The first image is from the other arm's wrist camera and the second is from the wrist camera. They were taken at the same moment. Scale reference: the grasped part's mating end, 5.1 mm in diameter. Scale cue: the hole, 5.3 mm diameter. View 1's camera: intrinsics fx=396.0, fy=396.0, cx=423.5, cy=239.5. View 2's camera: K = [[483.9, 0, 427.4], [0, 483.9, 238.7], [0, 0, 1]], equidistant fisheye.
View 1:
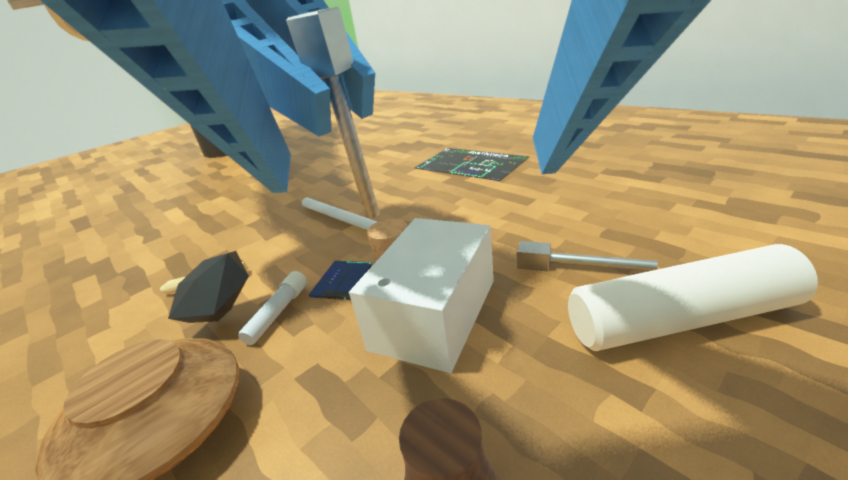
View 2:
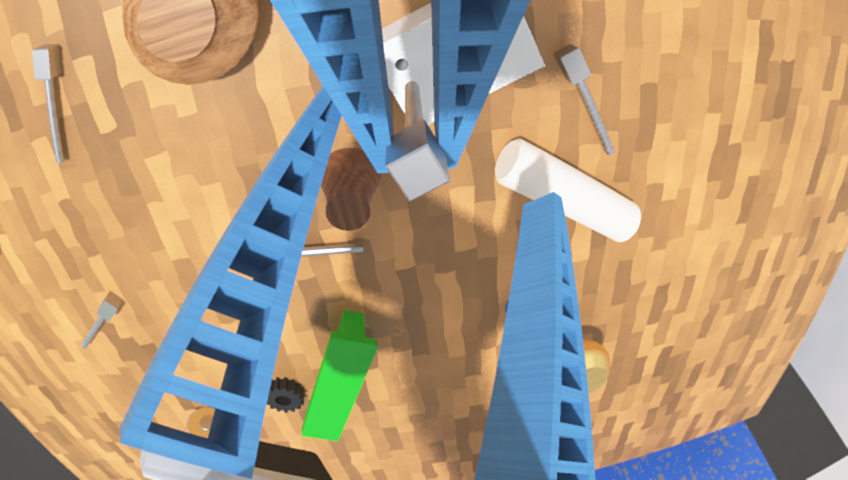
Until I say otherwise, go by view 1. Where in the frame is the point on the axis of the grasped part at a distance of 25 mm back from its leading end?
[353, 148]
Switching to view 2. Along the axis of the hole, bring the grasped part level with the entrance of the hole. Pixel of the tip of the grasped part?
[405, 66]
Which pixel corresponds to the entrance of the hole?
[401, 64]
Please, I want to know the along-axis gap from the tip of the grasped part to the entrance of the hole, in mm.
30.3
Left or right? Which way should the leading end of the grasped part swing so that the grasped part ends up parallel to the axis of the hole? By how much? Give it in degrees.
4 degrees left
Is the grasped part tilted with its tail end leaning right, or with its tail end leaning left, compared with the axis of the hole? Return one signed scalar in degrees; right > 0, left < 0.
-4
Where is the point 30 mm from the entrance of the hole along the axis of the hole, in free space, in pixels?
[407, 86]
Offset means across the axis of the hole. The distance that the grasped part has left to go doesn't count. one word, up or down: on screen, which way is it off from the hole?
down
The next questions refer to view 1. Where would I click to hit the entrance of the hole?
[384, 282]
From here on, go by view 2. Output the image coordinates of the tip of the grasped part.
[411, 88]
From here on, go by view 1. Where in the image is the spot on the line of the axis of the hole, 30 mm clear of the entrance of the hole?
[368, 215]
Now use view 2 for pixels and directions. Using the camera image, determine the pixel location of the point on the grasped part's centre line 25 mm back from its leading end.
[413, 113]
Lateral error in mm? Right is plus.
1.3 mm
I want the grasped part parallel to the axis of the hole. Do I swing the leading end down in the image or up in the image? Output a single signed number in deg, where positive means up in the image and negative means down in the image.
0
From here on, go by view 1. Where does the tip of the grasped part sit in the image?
[372, 214]
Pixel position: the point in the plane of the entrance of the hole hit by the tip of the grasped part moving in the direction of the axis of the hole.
[387, 281]
